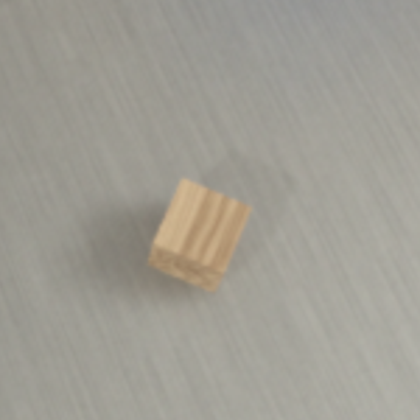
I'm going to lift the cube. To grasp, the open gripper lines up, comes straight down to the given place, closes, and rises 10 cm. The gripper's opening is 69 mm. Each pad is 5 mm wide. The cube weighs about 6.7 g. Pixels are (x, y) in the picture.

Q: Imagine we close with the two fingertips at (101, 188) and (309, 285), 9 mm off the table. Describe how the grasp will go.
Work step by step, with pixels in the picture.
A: Way in: clear.
The fingers overlap it by 14 mm from their tips.
Width at the pads: 21 mm
Once gripped, the pads press on it head-on.
Weight: about 6.7 g
Center of mass: (198, 236), 2 mm horizontally from the middle of where it's gripped
The pads can hold that.
Answer: It's held firmly, and lifts cleanly.
